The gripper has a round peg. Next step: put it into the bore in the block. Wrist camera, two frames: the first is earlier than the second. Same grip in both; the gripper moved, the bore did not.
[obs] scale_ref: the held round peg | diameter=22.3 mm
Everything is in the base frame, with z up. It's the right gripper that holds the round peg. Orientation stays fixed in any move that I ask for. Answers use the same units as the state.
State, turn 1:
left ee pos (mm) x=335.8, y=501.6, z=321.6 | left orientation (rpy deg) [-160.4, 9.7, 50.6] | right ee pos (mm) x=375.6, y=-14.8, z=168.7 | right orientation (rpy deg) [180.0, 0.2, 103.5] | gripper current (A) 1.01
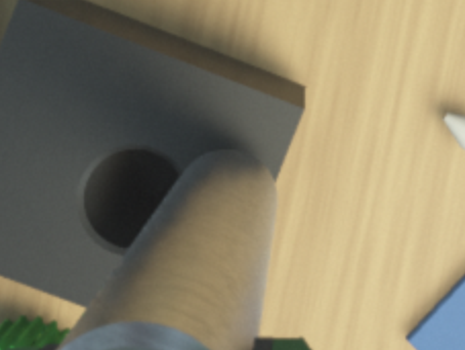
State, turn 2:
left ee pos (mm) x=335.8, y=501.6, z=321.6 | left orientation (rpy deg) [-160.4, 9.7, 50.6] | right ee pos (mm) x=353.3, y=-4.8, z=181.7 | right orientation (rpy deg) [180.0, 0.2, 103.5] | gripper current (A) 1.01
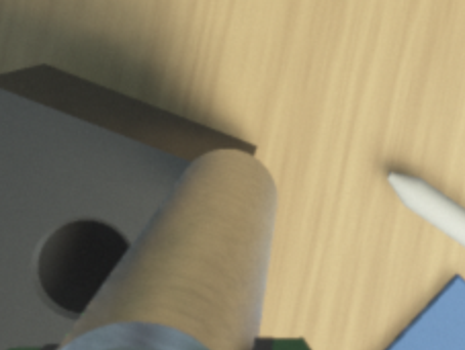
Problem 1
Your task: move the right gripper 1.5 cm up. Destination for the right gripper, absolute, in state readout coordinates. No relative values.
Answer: x=353.3, y=-4.8, z=196.7
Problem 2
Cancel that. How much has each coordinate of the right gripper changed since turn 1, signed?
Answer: x=-22.3, y=10.0, z=13.0
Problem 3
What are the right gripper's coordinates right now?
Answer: x=353.3, y=-4.8, z=181.7
